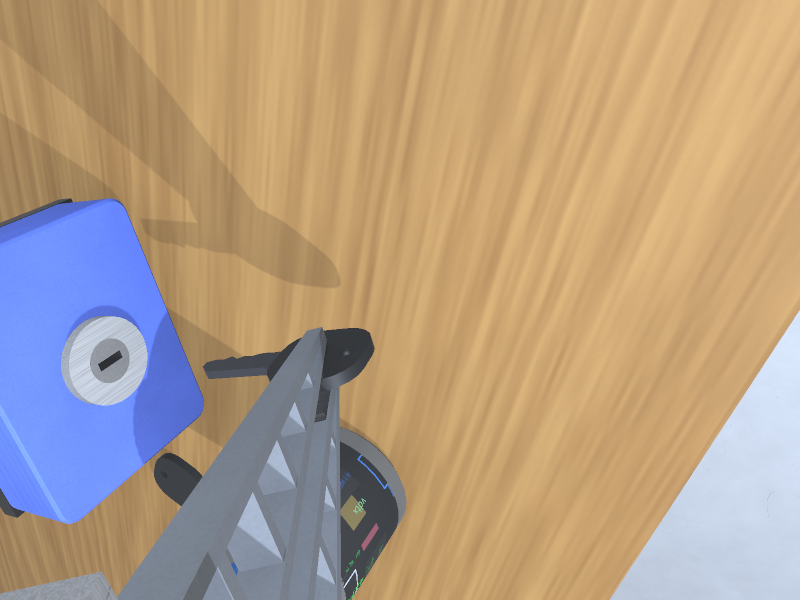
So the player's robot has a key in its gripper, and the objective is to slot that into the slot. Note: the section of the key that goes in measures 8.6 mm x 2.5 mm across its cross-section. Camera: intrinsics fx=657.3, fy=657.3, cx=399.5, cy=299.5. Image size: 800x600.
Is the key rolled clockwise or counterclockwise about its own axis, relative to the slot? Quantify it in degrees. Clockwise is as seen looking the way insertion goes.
0°

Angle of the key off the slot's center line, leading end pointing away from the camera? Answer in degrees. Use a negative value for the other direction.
-7

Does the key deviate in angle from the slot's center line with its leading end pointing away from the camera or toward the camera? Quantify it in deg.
7° toward

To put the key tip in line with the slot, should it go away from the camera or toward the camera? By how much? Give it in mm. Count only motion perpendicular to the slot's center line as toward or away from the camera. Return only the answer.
0.8 mm away

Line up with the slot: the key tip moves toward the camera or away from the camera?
Away

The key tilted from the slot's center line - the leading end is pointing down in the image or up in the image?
Down

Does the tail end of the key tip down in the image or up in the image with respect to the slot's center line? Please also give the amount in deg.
7° up
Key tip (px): [206, 367]
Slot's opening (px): [110, 360]
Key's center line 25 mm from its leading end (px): [279, 362]
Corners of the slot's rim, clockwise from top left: [97, 364], [119, 350], [122, 357], [101, 371]
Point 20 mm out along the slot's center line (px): [151, 364]
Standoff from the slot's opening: 44.7 mm
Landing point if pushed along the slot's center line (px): [108, 359]
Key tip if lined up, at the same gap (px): [208, 368]
